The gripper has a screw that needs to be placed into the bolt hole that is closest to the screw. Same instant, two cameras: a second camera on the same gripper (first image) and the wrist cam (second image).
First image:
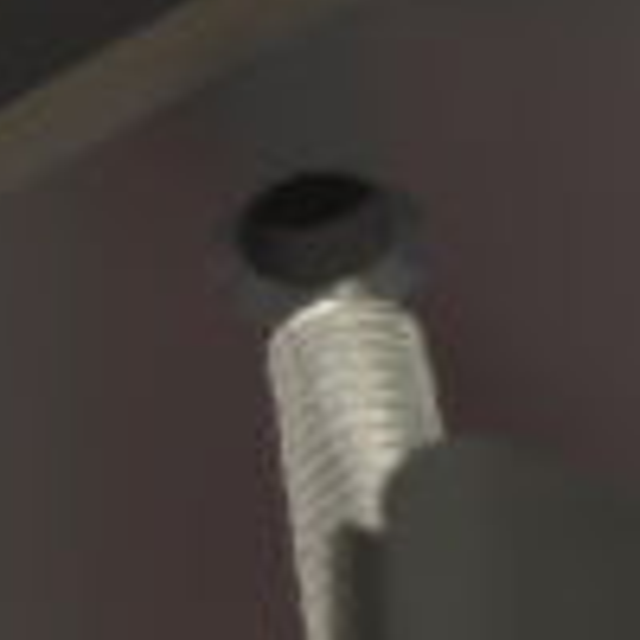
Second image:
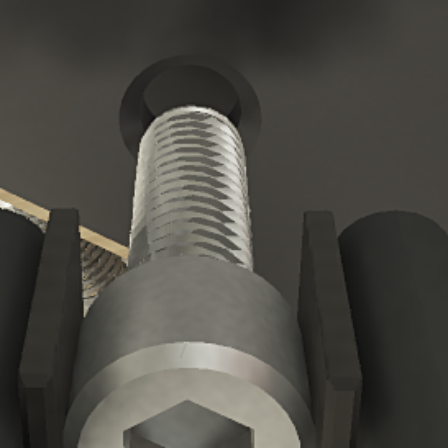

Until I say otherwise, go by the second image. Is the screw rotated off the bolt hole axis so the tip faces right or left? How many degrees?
0.0°
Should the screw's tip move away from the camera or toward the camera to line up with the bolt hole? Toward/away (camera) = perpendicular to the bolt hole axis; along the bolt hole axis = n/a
Away
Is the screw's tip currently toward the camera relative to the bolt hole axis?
Yes
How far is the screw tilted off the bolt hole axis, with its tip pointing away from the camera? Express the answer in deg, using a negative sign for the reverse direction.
0.0
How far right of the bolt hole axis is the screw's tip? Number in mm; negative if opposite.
0.2
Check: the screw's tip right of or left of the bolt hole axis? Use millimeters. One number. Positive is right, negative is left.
0.2
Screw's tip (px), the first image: (345, 347)
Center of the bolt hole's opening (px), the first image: (321, 253)
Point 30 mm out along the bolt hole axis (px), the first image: (385, 630)
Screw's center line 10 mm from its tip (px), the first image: (366, 469)
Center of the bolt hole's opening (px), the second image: (190, 120)
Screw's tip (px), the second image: (191, 150)
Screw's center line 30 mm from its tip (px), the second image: (190, 363)
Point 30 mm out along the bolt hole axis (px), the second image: (188, 301)
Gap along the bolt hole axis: 7.9 mm
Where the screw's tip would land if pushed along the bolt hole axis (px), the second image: (192, 113)
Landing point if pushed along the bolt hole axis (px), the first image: (329, 259)
